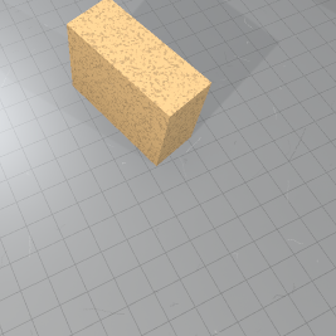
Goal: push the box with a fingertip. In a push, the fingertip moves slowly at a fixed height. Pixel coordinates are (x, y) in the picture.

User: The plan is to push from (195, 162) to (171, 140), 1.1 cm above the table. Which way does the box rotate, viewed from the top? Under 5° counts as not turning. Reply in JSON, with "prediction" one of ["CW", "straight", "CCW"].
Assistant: {"prediction": "straight"}
